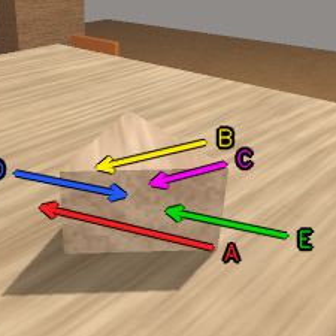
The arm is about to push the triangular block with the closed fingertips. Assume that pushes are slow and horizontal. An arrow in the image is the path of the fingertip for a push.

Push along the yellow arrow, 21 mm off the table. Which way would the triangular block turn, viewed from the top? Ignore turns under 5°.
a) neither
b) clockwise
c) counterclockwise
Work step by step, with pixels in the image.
The push goes from (204, 142) to (99, 167).
In the image, it goes mostly left.
The center of mass is at (136, 185). Projected to the push's height, it's at (136, 176).
The push's line passes above the center of mass.
Pushing left, above the center of mass, turns it counterclockwise.
Answer: c
